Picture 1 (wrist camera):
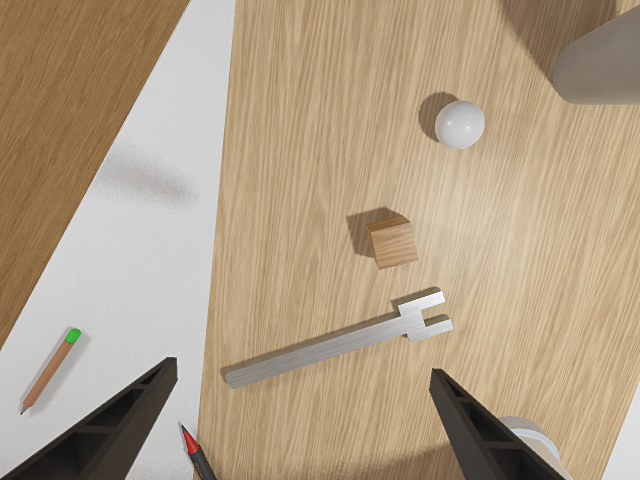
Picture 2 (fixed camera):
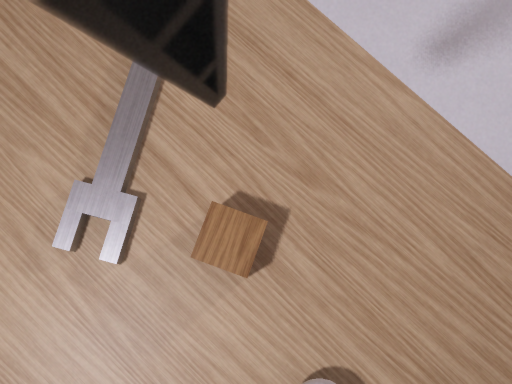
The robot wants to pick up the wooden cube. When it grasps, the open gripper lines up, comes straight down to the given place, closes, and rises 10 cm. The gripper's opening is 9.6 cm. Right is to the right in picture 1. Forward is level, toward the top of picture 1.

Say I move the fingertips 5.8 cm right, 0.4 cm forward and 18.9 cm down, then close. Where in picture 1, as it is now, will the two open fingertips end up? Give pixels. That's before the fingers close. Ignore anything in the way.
[323, 239] and [436, 245]

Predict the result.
It's held firmly, and lifts cleanly.

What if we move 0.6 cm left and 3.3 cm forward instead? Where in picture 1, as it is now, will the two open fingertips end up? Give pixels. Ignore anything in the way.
[151, 287] and [419, 299]
